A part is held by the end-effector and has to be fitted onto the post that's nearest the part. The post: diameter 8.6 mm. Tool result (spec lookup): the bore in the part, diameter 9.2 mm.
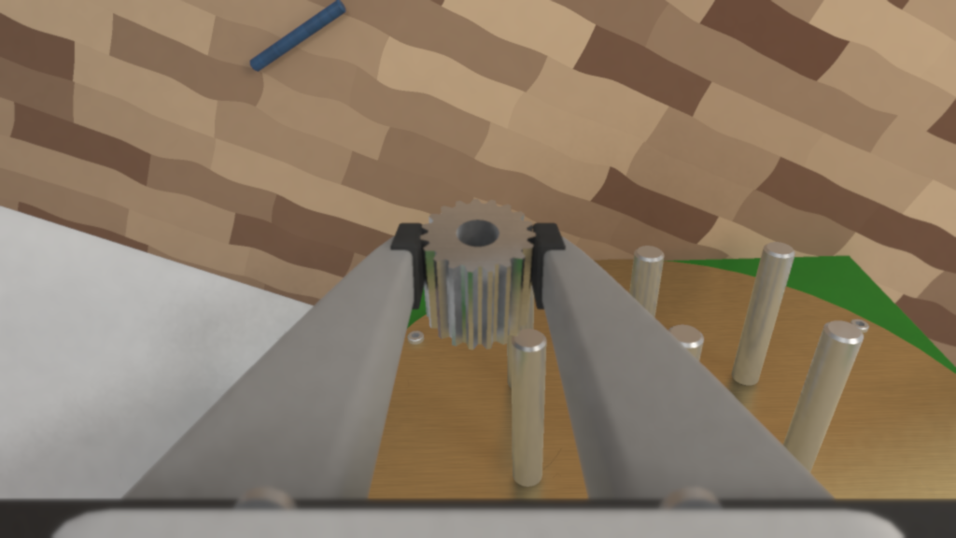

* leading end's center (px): (477, 310)

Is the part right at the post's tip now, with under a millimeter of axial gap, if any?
no
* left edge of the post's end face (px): (514, 338)
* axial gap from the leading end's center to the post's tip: 7.8 mm
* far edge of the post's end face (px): (528, 328)
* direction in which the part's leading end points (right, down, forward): [0.00, 0.73, 0.68]

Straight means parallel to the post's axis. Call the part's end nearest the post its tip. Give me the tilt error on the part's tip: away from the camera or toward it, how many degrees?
Away from the camera, 9.6°

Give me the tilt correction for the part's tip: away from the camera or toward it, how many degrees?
Toward the camera, 9.6°
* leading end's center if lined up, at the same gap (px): (529, 312)
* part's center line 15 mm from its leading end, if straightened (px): (475, 257)
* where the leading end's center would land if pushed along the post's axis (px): (478, 335)
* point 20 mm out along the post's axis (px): (529, 269)
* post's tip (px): (528, 337)

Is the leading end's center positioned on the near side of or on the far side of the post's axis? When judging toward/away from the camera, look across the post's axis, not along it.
far side

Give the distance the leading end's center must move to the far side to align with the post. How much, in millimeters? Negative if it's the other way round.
-1.1
